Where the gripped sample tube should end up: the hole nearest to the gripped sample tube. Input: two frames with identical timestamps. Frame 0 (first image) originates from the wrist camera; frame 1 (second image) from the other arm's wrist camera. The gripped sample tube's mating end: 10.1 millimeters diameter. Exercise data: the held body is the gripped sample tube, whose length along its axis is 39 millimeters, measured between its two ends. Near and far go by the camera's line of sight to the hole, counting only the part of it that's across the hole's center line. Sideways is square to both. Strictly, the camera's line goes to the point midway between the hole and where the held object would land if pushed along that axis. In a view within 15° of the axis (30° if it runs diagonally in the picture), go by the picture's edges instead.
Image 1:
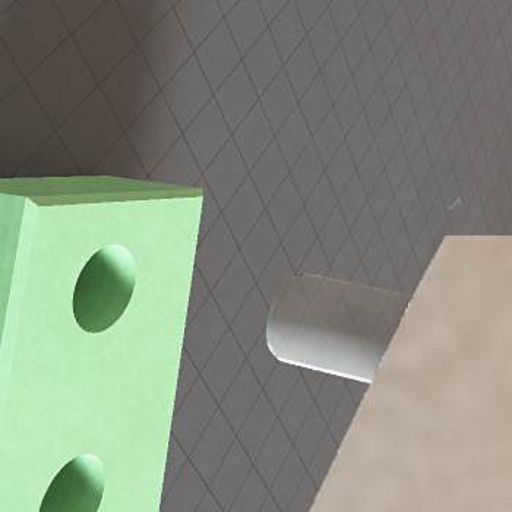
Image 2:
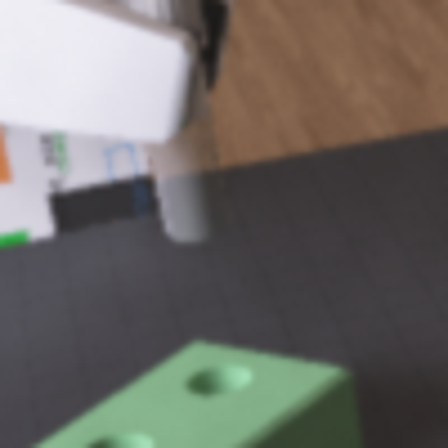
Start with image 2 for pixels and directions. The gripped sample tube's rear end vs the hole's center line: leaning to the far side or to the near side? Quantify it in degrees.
near side, 2°
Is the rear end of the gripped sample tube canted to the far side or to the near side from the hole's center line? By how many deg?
near side, 2°
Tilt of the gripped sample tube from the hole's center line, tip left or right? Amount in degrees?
right, 1°
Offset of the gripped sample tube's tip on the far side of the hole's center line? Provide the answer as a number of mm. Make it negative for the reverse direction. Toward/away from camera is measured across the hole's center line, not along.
-0.6
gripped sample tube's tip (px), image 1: [288, 315]
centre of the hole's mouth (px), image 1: [105, 288]
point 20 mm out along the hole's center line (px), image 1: [236, 312]
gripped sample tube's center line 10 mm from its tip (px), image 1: [362, 331]
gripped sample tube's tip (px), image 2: [199, 229]
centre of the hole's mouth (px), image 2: [217, 380]
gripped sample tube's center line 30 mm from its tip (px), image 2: [164, 46]
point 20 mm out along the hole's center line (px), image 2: [197, 267]
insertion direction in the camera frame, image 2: [0.12, 0.88, 0.46]
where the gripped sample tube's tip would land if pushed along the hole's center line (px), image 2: [226, 380]
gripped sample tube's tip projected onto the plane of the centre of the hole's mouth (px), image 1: [113, 283]
